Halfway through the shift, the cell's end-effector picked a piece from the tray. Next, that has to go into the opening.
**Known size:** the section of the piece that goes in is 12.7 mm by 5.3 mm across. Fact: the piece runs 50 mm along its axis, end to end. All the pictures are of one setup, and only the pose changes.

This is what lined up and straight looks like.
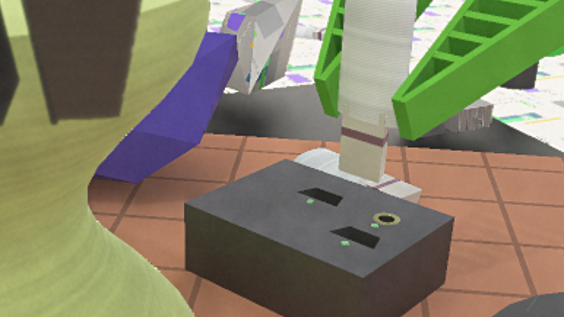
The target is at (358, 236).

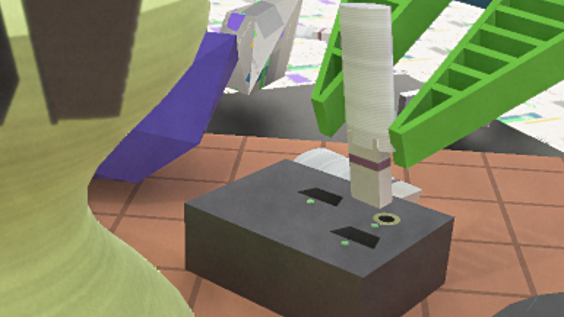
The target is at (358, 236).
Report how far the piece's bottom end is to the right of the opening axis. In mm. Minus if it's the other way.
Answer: 3
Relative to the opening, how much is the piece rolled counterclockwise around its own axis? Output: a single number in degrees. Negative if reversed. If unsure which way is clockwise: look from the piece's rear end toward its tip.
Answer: -20
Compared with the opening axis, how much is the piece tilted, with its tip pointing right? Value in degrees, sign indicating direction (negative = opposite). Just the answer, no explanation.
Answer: 8

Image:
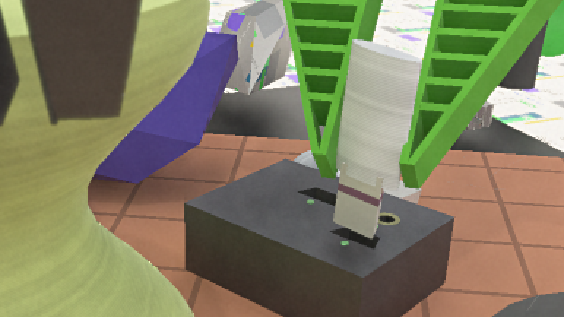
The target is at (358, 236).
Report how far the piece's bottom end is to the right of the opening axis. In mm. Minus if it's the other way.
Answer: 0
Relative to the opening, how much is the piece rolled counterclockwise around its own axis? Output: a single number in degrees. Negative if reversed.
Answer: 2
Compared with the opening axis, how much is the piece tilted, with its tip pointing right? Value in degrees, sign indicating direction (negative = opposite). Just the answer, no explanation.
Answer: -3

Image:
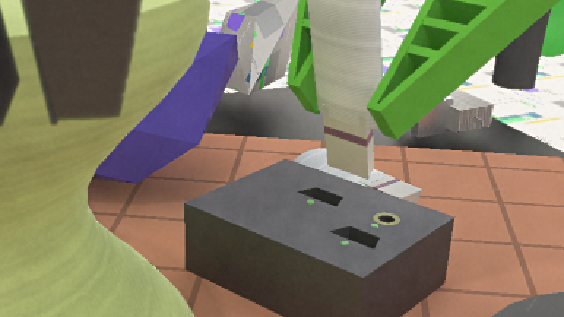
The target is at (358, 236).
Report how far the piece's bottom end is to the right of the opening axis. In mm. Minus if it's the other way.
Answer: -3
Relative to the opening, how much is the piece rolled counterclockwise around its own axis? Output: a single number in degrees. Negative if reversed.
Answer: 0
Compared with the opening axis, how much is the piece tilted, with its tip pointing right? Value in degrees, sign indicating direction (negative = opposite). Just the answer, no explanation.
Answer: 7

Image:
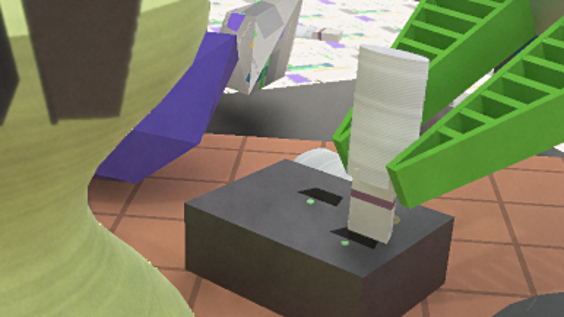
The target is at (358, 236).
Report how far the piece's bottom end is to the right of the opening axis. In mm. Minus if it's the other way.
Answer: 4
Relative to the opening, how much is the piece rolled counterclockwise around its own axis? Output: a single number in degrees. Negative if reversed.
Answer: 2
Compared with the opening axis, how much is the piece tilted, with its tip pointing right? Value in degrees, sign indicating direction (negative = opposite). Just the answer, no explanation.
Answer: -1

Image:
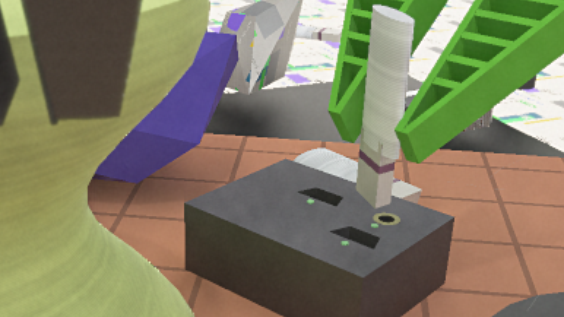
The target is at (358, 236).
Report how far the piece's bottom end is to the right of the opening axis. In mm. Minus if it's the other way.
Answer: 3
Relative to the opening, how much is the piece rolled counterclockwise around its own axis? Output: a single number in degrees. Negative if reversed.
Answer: -32
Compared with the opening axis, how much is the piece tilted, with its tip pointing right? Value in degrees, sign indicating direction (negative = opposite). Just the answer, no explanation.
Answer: 0

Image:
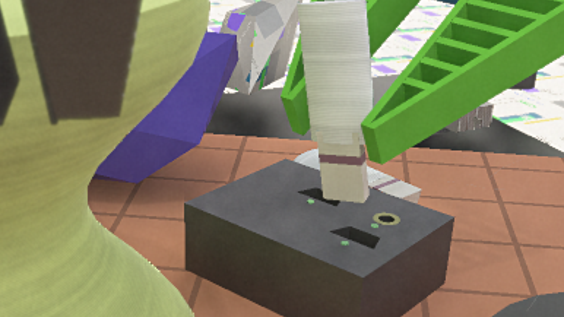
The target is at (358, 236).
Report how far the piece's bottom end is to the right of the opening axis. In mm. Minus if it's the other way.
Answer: -3
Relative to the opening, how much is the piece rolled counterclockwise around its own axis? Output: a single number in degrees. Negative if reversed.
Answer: 3
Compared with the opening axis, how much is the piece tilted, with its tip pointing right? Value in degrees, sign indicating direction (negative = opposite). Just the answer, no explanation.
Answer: 10

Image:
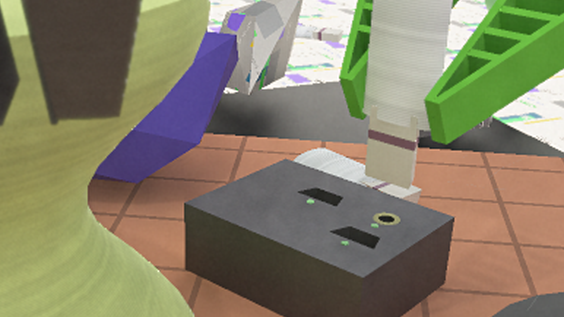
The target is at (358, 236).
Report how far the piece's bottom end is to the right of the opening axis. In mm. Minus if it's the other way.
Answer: 7
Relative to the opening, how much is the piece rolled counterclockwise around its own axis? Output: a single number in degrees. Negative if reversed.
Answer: 2
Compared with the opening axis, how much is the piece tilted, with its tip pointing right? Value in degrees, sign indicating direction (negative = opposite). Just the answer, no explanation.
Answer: 0
